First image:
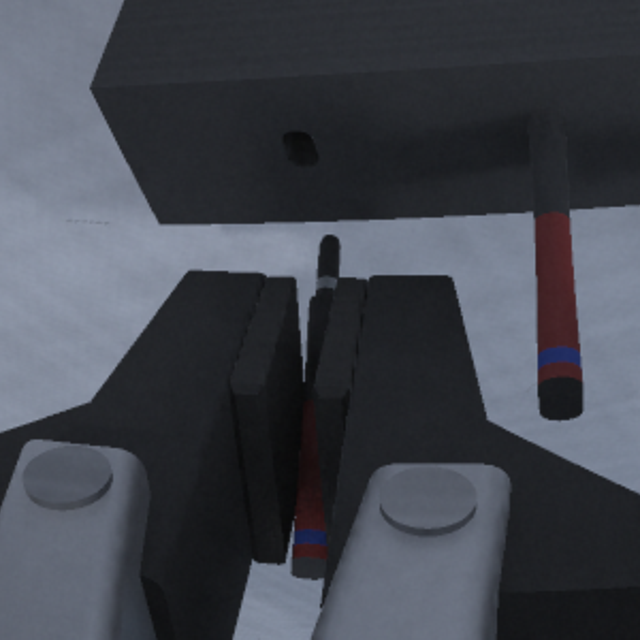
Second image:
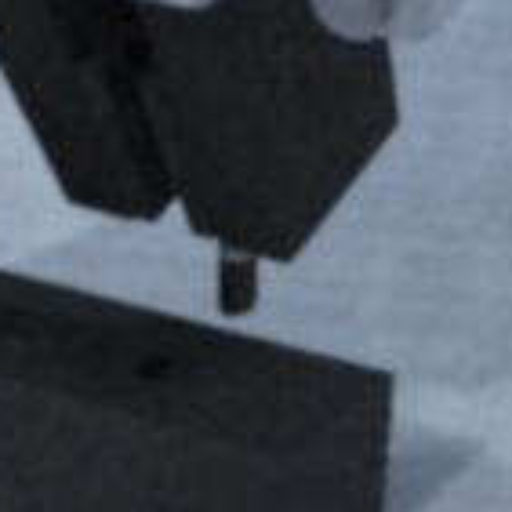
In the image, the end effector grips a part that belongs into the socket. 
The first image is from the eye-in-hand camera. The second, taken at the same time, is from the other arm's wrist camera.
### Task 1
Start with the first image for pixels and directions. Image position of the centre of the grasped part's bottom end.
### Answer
(330, 243)
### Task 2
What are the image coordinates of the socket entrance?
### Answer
(300, 149)
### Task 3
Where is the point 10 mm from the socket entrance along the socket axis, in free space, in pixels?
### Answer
(283, 258)
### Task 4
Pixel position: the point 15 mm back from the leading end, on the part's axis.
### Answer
(319, 404)
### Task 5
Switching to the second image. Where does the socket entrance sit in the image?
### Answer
(151, 366)
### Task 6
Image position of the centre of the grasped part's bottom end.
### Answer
(237, 312)
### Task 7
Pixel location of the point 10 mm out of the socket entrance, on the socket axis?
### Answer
(156, 233)
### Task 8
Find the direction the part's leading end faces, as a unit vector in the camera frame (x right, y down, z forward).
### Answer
[-0.05, 0.94, 0.33]
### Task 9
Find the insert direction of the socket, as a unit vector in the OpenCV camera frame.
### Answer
[-0.07, 0.93, 0.37]
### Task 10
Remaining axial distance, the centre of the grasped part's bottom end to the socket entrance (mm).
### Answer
0 mm
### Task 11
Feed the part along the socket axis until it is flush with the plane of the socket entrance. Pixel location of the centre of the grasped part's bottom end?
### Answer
(236, 314)
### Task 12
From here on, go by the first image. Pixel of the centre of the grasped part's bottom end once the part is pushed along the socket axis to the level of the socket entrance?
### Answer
(330, 241)
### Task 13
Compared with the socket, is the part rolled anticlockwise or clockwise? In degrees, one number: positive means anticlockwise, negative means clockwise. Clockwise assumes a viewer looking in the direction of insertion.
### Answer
-15
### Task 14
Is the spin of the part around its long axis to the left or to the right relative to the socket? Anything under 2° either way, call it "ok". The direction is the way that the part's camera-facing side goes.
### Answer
right
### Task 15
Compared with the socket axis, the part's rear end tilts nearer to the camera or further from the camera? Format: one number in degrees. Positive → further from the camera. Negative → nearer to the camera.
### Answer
0
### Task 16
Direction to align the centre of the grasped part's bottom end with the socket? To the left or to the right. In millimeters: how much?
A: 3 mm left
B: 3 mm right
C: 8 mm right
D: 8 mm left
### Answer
A
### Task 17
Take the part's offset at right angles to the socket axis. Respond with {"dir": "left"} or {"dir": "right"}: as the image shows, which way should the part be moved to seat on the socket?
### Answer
{"dir": "left"}
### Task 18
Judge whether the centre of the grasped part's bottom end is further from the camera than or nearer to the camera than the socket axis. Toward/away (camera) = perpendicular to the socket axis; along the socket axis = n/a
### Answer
further
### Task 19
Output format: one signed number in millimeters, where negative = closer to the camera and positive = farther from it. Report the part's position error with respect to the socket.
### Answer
11
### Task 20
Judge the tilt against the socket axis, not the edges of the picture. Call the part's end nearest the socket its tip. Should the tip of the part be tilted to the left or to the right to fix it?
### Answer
The tip should be tilted to the right.
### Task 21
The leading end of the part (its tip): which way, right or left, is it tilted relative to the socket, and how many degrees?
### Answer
Left, 2°
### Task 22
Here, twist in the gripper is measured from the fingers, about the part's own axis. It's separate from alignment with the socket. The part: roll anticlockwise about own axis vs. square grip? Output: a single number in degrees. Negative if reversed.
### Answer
-9
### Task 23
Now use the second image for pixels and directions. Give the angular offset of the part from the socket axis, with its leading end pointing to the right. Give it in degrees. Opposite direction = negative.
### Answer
1
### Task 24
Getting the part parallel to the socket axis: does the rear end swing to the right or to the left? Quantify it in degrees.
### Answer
1° right
